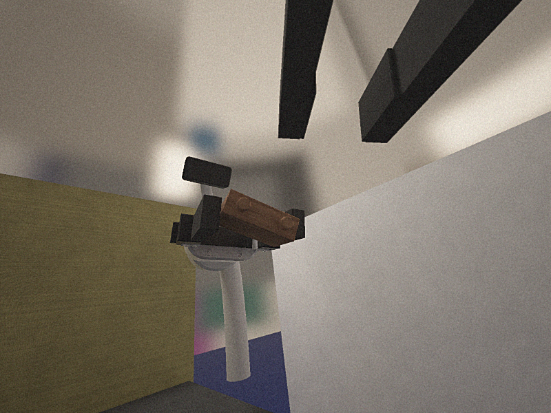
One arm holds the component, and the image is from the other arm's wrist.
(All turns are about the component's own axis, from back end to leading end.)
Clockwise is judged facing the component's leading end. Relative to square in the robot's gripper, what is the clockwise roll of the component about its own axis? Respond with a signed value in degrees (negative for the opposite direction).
+16
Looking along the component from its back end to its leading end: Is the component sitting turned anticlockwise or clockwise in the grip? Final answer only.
Anticlockwise
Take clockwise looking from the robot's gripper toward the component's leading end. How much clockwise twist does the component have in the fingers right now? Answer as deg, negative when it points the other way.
-16
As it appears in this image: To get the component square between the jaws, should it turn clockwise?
No
